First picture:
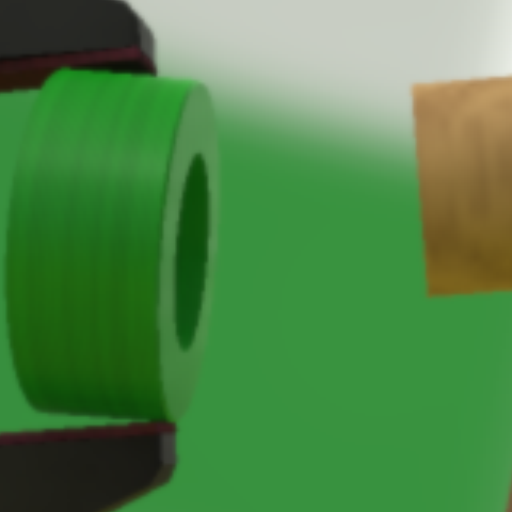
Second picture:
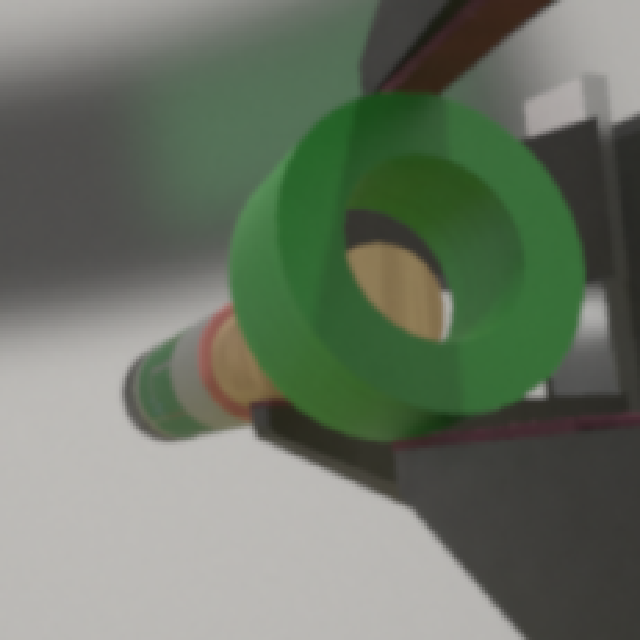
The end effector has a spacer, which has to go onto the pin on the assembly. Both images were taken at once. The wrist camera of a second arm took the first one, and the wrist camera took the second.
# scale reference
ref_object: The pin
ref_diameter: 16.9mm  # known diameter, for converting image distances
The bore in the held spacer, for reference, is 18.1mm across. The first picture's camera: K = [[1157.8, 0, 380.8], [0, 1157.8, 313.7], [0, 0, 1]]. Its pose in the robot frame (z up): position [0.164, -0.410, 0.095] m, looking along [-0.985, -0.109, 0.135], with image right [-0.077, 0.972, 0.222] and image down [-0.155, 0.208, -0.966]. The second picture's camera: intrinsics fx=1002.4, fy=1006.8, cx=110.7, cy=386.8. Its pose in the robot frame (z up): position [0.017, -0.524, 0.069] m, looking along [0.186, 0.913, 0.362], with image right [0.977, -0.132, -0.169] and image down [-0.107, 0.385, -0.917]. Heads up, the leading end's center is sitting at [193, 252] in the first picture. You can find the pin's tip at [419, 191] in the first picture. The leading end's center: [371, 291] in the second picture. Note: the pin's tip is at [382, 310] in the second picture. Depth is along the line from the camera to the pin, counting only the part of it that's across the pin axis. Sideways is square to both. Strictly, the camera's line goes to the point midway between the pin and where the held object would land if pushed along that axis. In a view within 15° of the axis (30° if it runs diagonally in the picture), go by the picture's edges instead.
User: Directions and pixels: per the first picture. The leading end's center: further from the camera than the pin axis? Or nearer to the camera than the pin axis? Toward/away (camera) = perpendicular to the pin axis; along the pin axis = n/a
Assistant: further

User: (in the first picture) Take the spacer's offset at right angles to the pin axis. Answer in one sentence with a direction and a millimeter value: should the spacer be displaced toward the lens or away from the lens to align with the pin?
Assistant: It should be displaced 11.3 mm toward the lens.

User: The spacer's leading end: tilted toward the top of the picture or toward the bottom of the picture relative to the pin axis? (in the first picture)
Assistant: down

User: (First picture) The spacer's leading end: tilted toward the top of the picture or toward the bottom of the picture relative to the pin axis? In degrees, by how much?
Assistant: down, 9.1 degrees

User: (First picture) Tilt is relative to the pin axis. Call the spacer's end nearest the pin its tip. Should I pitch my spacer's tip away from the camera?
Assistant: No.

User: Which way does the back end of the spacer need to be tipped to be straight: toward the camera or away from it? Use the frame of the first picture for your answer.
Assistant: The back end needs to be tipped away from the camera.

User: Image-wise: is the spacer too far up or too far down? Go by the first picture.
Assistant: Too far down

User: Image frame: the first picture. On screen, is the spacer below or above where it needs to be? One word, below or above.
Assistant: below
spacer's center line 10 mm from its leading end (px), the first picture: [82, 244]
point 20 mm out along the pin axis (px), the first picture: [171, 212]
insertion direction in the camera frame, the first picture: [1.00, -0.08, -0.04]
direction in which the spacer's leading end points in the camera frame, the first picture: [1.00, 0.08, 0.00]
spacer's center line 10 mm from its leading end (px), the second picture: [424, 253]
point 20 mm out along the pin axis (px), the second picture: [471, 276]
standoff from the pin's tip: 20.9 mm
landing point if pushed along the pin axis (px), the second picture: [293, 325]
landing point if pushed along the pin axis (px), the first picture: [423, 234]

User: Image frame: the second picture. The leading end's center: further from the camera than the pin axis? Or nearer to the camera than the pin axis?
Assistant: nearer

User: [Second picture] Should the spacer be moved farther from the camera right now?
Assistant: Yes
